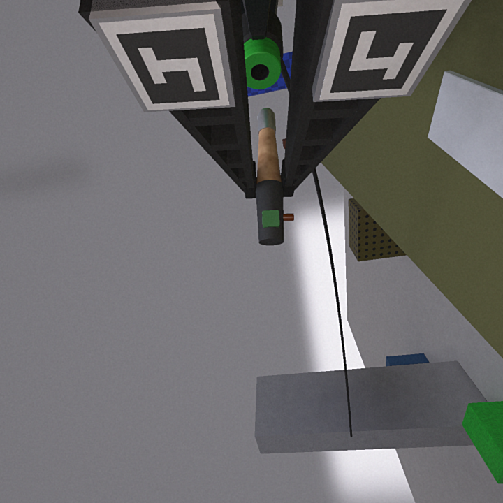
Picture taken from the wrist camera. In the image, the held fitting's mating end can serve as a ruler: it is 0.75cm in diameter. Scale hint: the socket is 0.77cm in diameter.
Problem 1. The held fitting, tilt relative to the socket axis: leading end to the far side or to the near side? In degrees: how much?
0.0°

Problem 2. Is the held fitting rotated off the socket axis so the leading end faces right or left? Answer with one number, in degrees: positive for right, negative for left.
0.0

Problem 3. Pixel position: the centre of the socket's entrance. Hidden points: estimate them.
(259, 72)

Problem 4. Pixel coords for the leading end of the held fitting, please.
(266, 112)

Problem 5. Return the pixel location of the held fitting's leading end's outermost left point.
(259, 112)

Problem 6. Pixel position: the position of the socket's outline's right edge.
(268, 71)

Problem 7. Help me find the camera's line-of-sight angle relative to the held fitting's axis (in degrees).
48.5°

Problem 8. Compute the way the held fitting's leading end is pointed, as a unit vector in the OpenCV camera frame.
[-0.02, -0.97, 0.25]

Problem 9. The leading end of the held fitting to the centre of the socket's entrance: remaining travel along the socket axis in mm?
21.4 mm

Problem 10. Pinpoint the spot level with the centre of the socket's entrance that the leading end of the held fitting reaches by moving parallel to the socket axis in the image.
(264, 71)

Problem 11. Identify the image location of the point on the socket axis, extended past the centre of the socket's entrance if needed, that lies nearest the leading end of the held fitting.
(261, 113)

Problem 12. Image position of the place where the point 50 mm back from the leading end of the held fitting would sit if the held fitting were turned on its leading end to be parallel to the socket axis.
(270, 223)
